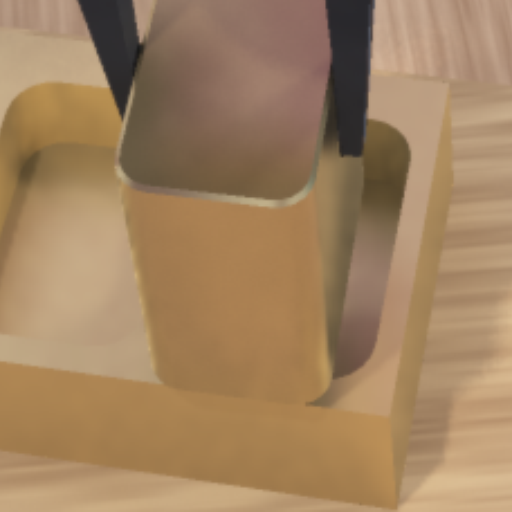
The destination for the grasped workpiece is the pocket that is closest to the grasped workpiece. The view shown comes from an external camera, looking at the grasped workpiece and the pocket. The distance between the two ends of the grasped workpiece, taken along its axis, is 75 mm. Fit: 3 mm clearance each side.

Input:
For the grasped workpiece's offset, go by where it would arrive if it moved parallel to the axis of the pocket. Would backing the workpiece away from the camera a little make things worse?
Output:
No

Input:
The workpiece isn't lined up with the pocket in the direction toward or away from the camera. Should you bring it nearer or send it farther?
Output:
Farther

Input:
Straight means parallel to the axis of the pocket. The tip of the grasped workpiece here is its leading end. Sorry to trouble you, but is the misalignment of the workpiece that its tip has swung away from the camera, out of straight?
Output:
Yes

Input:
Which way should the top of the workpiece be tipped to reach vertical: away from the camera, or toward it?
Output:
away

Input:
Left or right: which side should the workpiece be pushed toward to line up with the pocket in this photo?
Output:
right

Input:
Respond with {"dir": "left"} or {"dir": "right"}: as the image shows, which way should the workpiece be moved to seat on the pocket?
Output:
{"dir": "right"}

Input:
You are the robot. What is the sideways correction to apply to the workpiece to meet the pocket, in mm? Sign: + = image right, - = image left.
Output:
+7.9 mm
